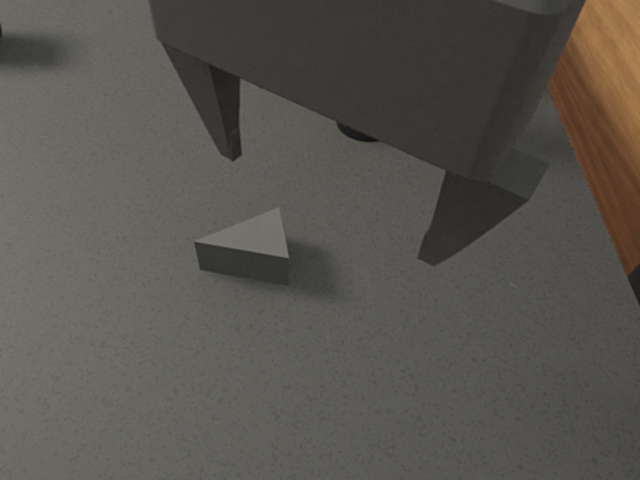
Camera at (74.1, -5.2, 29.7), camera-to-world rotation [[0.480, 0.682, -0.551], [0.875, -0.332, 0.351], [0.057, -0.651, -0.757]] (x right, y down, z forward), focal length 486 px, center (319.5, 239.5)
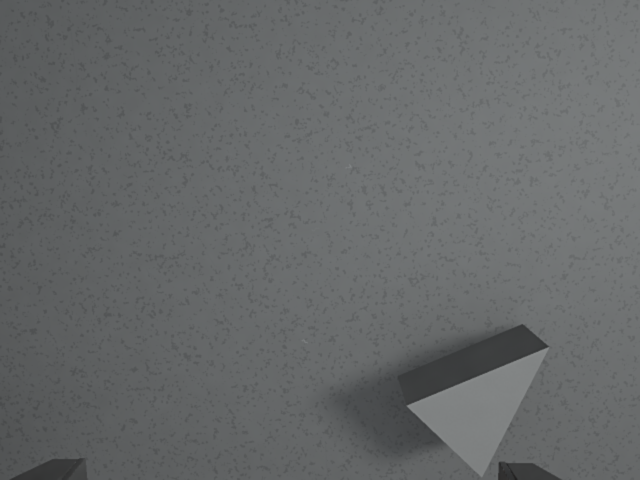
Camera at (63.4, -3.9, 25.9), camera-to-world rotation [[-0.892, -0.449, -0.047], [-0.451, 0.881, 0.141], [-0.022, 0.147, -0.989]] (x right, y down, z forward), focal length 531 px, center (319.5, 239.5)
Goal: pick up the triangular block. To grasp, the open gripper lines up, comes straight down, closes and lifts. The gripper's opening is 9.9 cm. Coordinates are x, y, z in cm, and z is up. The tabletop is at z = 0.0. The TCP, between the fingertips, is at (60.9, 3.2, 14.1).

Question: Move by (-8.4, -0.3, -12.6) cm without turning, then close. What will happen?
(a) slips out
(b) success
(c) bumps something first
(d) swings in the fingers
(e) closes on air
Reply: b

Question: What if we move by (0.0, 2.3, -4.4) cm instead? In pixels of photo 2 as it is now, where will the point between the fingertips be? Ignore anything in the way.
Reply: (269, 451)

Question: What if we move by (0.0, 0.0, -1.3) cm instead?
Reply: (294, 443)
